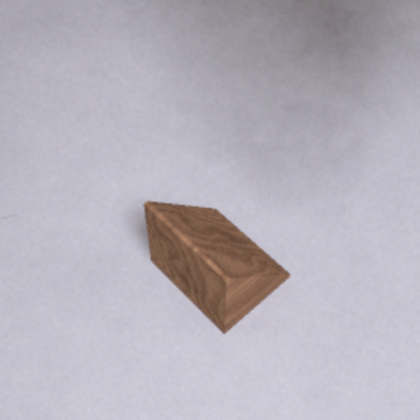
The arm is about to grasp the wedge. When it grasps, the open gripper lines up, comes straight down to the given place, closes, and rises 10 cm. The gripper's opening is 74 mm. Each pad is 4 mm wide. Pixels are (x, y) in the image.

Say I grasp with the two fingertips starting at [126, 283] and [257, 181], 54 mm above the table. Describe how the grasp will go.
The fingers miss it, and close on air.
